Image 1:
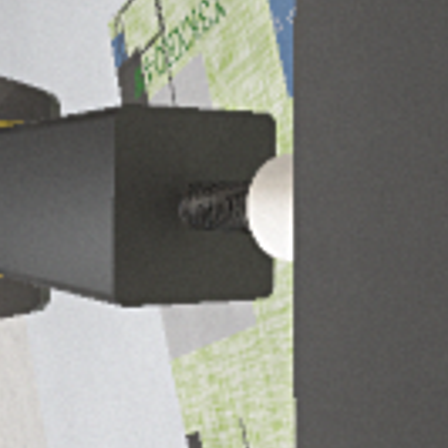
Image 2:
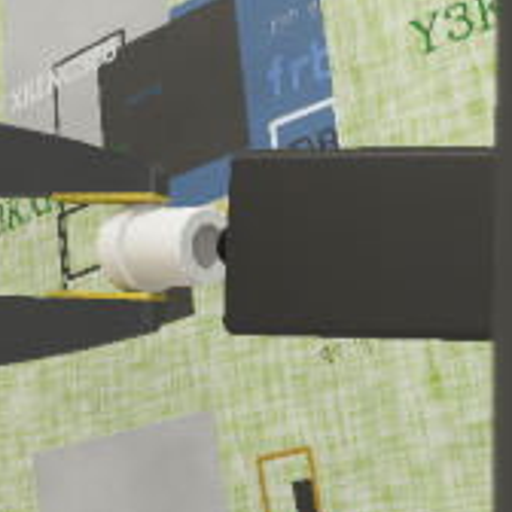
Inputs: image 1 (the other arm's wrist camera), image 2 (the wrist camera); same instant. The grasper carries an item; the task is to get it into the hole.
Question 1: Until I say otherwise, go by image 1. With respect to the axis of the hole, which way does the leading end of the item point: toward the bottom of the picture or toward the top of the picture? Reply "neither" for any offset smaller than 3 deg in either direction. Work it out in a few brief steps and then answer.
Leading end at (262, 207)
50 mm back along its center line: (91, 202)
If it were straight, that would be at (97, 207)
The difference has a component of 5.2 px toward the top of the picture
At about 5.54 px/mm, that's 5.2 / 5.54 = 0.9 mm
Its back end leans asin(0.9 / 50) = 1° that way, so its leading end points toward the bottom of the picture
Answer: neither
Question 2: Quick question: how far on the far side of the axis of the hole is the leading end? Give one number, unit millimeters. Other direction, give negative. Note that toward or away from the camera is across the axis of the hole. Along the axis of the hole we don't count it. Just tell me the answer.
0.0
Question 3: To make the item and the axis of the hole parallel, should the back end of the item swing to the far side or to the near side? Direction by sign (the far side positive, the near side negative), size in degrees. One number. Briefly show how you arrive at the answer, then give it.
Leading end at (262, 207)
50 mm back along its center line: (91, 202)
If it were straight, that would be at (97, 207)
The difference has a component of 5.6 px to the near side
At about 4.86 px/mm, that's 5.6 / 4.86 = 1.2 mm
Its back end leans asin(1.2 / 50) = 1° that way, so its leading end points to the far side
Answer: 1
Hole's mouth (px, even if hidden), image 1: (288, 207)
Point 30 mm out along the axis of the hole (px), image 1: (175, 207)
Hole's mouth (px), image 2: (208, 246)
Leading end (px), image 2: (231, 245)
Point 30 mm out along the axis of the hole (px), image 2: (324, 244)
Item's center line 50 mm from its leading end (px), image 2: (443, 247)
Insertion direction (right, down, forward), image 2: [-0.84, 0.00, 0.55]
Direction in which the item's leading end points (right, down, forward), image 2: [-0.82, -0.02, 0.57]
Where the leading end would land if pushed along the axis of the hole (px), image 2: (209, 246)
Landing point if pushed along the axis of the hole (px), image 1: (288, 207)
